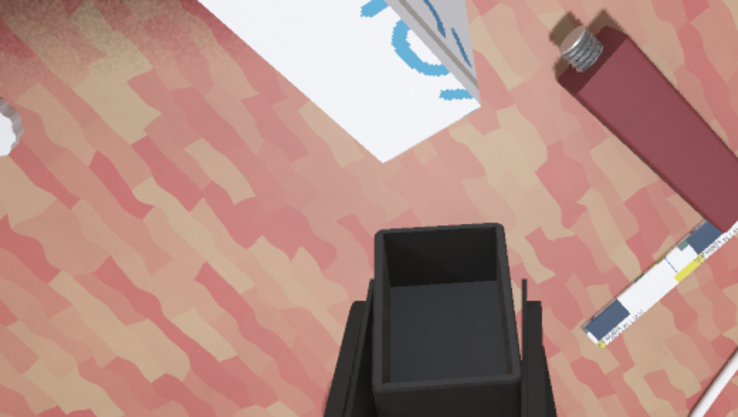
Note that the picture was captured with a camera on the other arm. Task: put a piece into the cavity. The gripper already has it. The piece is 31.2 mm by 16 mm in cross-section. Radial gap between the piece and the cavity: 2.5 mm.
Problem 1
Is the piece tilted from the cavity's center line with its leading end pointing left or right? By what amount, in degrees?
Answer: right, 33 degrees
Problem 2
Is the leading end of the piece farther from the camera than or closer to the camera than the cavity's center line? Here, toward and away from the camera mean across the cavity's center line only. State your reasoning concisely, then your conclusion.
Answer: Leading end at (425, 61), cavity at (443, 298)
Gap along the axis ≈ 42.9 mm
Pushed straight in, it lands at (443, 279)
Its miss has a component of 19.3 px farther from the camera
Scale that way ≈ 4.02 px/mm
Offset = 19.3 / 4.02 = 4.8 mm
Answer: farther
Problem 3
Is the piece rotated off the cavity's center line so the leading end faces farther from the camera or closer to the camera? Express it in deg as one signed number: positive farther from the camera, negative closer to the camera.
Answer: 9
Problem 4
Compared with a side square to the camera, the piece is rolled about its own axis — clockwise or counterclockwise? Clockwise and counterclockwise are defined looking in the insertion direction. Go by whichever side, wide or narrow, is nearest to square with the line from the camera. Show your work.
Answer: Across its leading end, its midline runs from (385, 86) to (467, 35)
Square to the camera, that would run from (389, 97) to (462, 24)
So it's rolled about 23° clockwise
Answer: clockwise
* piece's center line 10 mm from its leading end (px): (380, 13)
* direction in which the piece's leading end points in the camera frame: [0.52, 0.42, 0.75]
